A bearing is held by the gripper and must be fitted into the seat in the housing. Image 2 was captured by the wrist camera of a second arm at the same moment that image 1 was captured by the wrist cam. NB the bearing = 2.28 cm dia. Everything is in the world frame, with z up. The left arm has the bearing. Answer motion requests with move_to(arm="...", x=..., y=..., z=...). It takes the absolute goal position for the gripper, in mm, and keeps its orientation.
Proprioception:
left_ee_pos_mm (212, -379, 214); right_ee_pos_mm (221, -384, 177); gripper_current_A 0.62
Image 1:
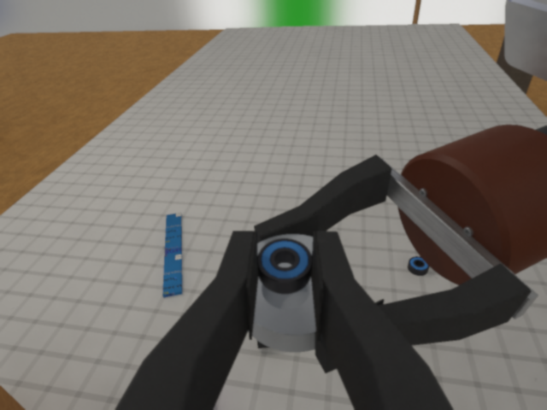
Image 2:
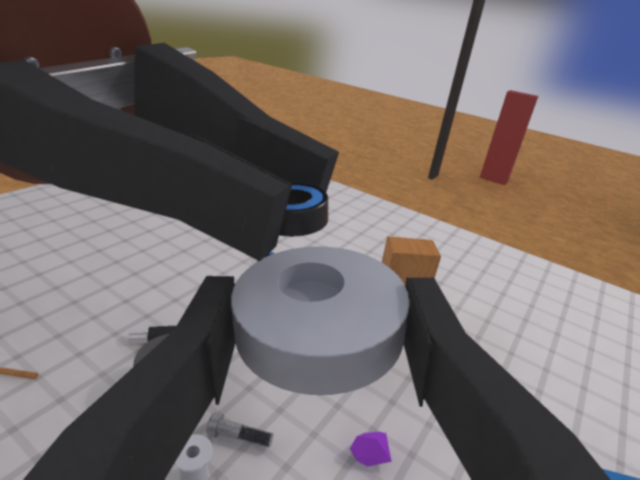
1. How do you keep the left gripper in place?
move_to(arm="left", x=212, y=-379, z=214)
